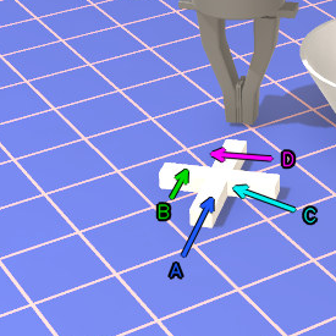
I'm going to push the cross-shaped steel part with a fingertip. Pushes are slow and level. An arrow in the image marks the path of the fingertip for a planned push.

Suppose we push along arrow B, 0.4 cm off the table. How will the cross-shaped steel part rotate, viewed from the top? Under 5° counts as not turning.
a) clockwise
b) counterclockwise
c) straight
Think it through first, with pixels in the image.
The push goes from [171, 197] to [186, 171].
In the image, it goes mostly up.
The center of mass is at [219, 181].
The push's line passes left of the center of mass.
Pushing up, left of the center of mass, turns it clockwise.
Answer: a
